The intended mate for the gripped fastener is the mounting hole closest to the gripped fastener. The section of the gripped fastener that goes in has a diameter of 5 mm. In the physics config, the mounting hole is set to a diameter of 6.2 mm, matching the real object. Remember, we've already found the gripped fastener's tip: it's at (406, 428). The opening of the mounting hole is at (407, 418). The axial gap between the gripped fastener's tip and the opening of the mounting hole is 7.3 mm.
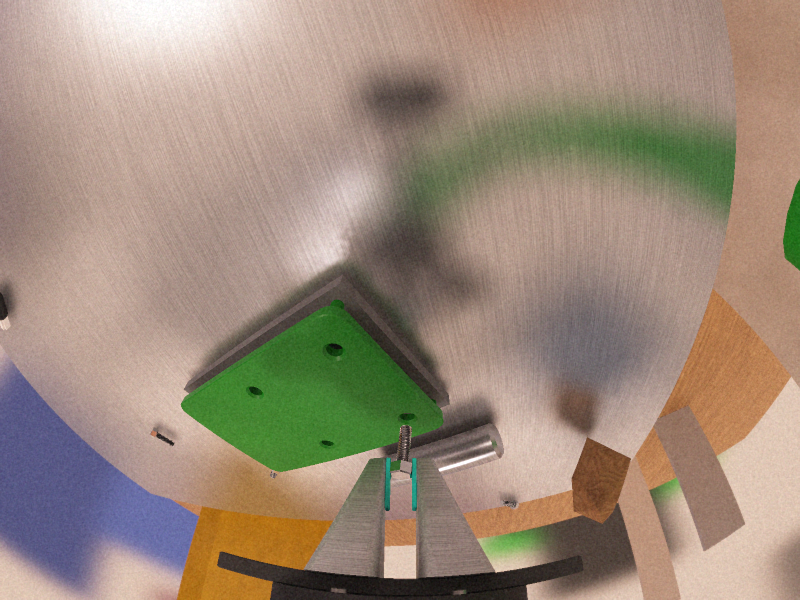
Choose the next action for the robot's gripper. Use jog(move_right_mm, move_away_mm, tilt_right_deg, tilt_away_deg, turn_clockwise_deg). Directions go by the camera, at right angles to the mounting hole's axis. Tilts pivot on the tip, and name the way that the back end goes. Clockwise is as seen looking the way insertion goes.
jog(0.5, 3.6, 5, 0, 0)
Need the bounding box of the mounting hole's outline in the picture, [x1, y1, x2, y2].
[400, 414, 414, 422]
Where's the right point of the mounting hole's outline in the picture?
(414, 418)
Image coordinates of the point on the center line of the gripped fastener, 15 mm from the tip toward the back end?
(402, 460)
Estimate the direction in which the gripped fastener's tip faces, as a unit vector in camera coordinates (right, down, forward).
[0.11, -0.58, 0.81]
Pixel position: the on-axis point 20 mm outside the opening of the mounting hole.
(407, 459)
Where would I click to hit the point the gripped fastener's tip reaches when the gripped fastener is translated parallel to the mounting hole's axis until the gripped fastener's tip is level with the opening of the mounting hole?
(406, 413)
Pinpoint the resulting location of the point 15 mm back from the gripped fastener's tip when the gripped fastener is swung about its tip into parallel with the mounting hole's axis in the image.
(406, 460)
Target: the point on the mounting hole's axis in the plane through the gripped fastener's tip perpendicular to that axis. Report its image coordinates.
(407, 432)
